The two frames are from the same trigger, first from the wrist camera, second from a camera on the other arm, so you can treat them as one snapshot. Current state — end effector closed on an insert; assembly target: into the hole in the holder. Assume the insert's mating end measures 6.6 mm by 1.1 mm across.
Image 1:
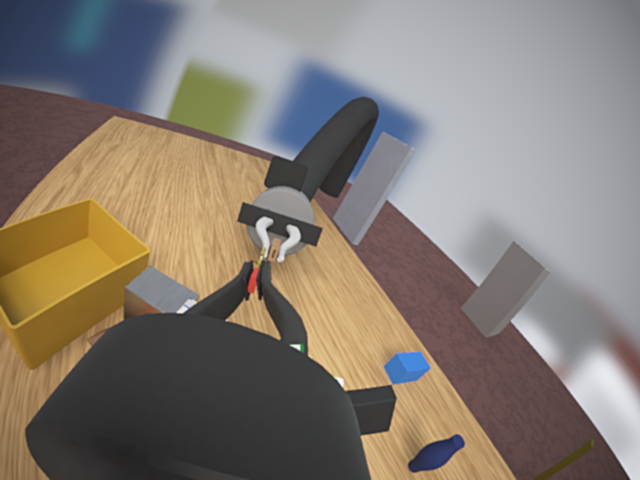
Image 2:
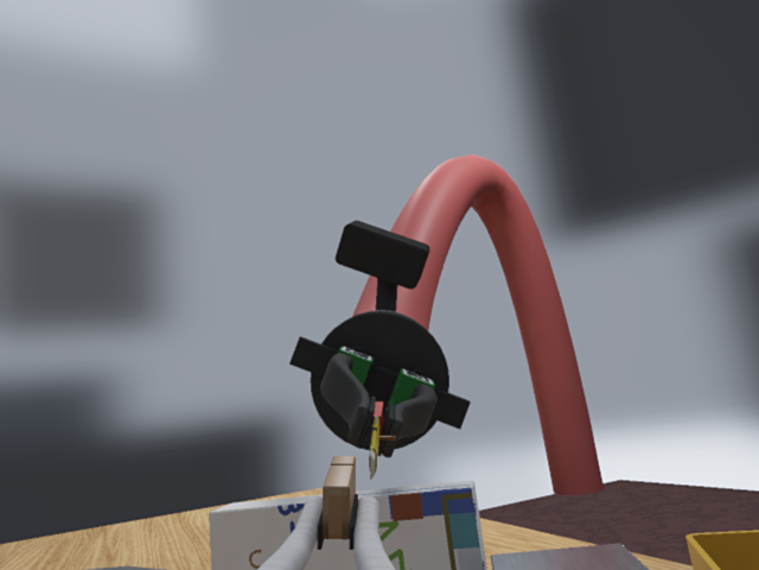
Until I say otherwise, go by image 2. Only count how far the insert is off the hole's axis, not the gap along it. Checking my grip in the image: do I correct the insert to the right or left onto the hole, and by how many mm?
Left, 7 mm
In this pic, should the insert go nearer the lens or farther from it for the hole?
Farther
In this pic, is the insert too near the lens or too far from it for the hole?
Too near
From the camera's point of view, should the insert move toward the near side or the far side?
Toward the far side.
